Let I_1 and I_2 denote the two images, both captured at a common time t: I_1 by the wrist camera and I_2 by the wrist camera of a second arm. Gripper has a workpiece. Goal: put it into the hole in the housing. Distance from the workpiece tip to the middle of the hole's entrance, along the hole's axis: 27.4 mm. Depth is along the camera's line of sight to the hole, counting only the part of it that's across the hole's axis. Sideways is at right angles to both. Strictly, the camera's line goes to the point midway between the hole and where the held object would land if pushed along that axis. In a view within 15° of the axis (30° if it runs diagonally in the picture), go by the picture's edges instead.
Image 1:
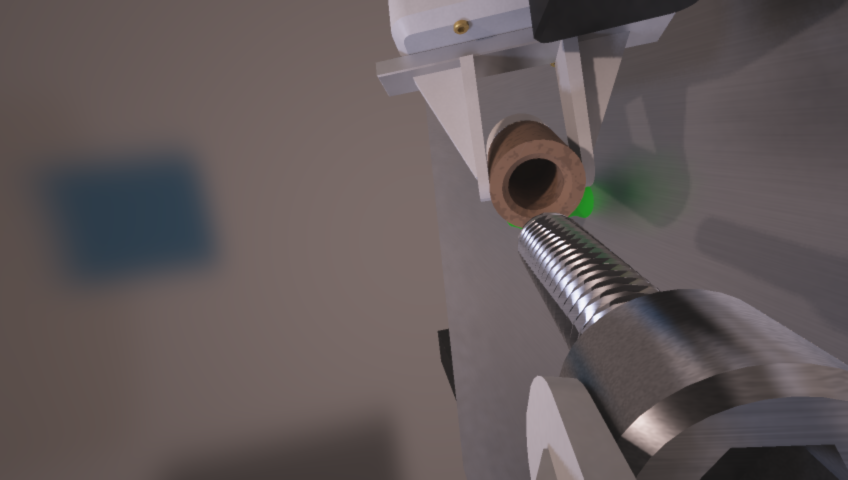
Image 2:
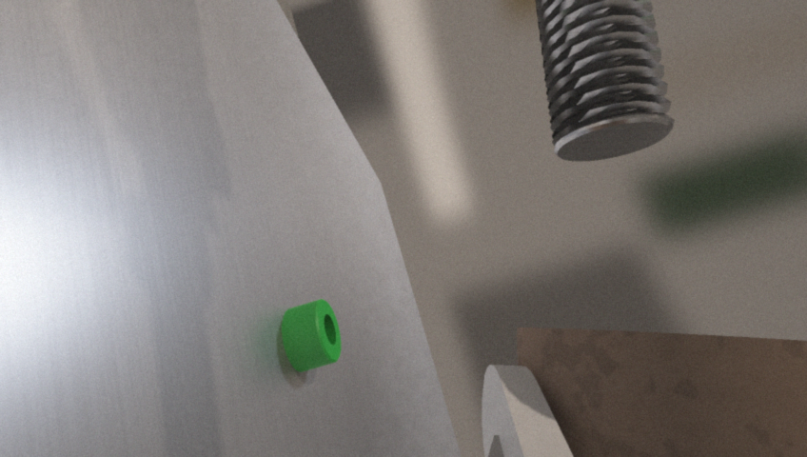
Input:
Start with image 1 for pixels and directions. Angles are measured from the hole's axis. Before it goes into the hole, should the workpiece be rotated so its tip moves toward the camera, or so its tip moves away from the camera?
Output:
It should be rotated so its tip moves toward the camera.
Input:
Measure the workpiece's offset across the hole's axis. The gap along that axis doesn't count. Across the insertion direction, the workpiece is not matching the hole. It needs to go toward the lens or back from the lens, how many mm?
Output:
Toward the lens, 5 mm.
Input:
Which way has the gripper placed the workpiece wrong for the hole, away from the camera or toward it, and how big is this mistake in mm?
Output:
Away from the camera, 5 mm.
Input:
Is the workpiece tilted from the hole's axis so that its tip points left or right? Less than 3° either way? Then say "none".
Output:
left
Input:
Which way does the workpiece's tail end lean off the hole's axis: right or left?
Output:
right
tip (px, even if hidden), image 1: [548, 241]
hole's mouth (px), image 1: [536, 186]
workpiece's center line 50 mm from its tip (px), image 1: [657, 374]
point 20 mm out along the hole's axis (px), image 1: [547, 210]
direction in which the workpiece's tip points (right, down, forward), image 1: [0.06, -0.32, 0.95]
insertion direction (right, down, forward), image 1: [0.14, -0.44, 0.89]
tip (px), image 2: [609, 144]
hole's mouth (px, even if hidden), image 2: [650, 335]
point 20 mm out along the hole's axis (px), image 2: [629, 174]
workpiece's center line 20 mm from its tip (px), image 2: [592, 25]
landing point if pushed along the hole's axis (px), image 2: [632, 335]
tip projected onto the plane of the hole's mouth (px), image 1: [533, 203]
